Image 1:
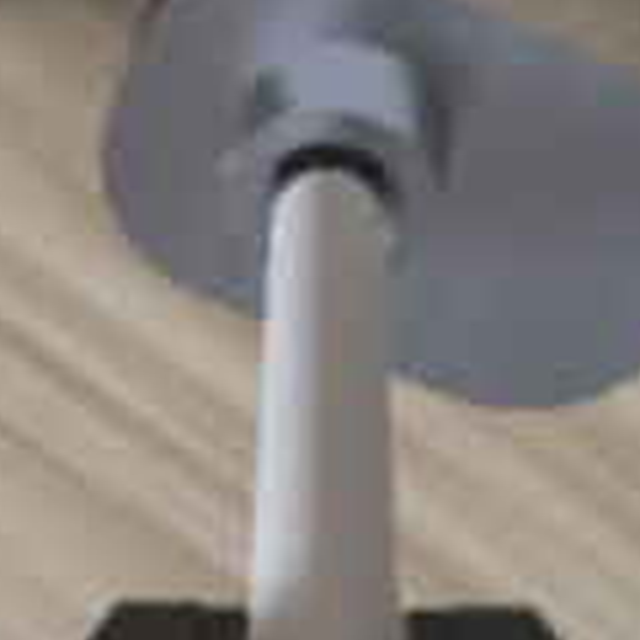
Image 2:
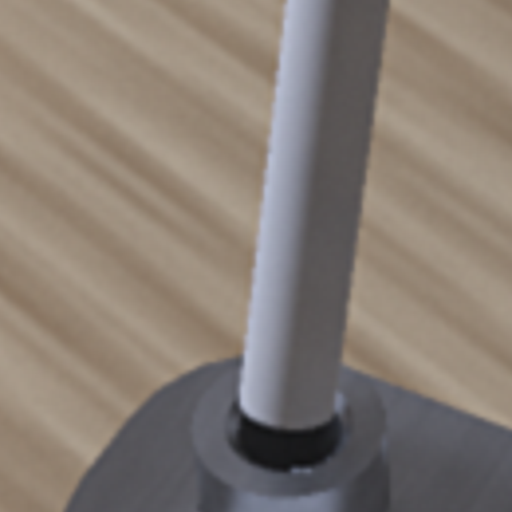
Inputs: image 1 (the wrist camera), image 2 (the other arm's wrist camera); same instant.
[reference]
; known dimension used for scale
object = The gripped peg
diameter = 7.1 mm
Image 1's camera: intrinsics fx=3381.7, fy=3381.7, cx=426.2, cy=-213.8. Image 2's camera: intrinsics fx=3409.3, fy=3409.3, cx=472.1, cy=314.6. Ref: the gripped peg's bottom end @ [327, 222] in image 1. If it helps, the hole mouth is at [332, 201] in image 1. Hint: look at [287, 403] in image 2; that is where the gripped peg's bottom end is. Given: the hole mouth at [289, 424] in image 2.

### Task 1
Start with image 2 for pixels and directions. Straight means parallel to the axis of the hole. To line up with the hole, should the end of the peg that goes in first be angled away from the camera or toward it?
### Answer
away
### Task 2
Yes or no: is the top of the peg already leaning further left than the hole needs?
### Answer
no
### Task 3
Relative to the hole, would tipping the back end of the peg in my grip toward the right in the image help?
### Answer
No
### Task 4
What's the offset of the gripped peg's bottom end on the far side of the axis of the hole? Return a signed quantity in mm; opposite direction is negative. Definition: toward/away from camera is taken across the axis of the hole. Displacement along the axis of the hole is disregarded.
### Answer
0
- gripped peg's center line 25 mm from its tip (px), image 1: [327, 357]
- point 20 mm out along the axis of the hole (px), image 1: [291, 393]
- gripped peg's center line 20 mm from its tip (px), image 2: [318, 162]
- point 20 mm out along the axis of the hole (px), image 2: [274, 232]
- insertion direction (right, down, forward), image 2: [0.01, 0.69, 0.72]
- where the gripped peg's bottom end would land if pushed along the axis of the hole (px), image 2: [288, 424]
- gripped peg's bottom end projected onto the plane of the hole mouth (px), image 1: [332, 201]
